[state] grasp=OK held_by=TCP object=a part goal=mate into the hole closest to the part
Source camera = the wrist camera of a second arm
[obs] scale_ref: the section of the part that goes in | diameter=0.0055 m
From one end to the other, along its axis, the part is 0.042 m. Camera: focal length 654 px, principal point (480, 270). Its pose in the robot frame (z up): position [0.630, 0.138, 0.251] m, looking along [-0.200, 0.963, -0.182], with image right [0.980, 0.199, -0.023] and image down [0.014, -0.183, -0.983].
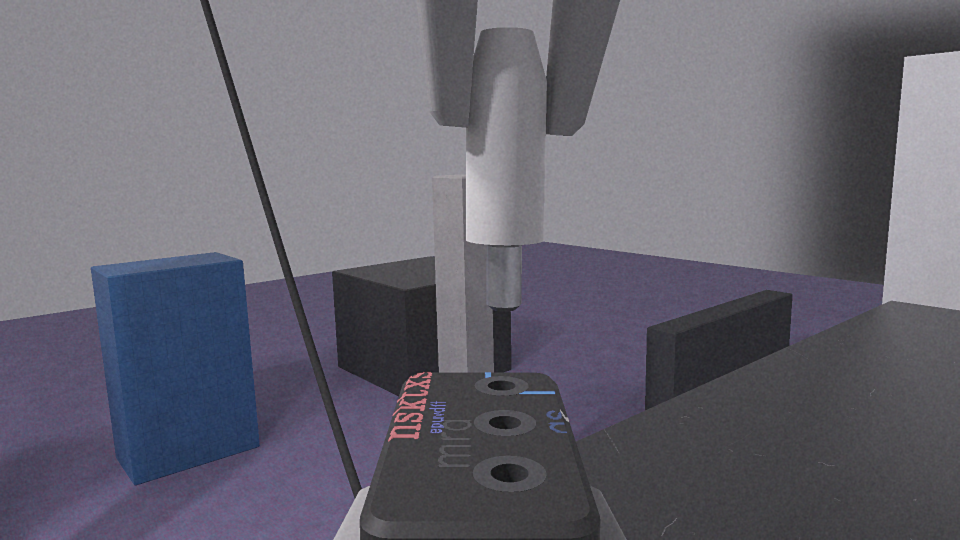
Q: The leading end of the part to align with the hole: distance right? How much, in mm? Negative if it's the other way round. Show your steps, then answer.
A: Tip at (503, 308), hole at (509, 473)
Gap along the axis ≈ 25.3 mm
Pushed straight in, it lands at (502, 457)
Its miss has a component of 6.9 px left
Scale that way ≈ 6.2 px/mm
Offset = 6.9 / 6.2 = 1.1 mm
Answer: +1.1

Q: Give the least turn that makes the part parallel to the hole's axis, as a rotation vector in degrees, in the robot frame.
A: [0, 0, 0]

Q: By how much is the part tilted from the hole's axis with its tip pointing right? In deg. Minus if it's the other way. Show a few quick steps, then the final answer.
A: Tip at (503, 308)
30 mm back along its center line: (506, 114)
If it were straight, that would be at (505, 114)
The difference has a component of 0.9 px right
At about 6.68 px/mm, that's 0.9 / 6.68 = 0.1 mm
Its back end leans asin(0.1 / 30) = 0° that way
Answer: 0

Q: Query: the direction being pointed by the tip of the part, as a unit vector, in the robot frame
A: [-0.03, -0.01, -1.00]

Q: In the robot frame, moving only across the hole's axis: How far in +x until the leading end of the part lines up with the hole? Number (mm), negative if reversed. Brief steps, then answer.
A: Move right ≈ 1.1 mm, along [0.99, 0.16, -0.02]
Move away from the camera ≈ -5.3 mm, along [-0.16, 0.99, 0.00]
x: 1.1 × 0.99 + -5.3 × -0.16 = 1.9 mm
Answer: +1.9

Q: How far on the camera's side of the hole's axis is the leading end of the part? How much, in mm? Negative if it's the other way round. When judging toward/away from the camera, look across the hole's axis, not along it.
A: -5.3

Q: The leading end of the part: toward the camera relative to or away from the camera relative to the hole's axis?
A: away

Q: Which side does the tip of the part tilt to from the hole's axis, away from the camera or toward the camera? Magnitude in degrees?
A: 0°

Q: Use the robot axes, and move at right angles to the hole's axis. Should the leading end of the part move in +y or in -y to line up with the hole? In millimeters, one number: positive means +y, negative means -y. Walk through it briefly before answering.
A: Move right ≈ 1.1 mm, along [0.99, 0.16, -0.02]
Move away from the camera ≈ -5.3 mm, along [-0.16, 0.99, 0.00]
y: 1.1 × 0.16 + -5.3 × 0.99 = -5.1 mm
Answer: -5.1
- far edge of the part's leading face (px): (503, 305)
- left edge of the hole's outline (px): (490, 472)
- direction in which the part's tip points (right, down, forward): [0.00, 0.98, 0.18]
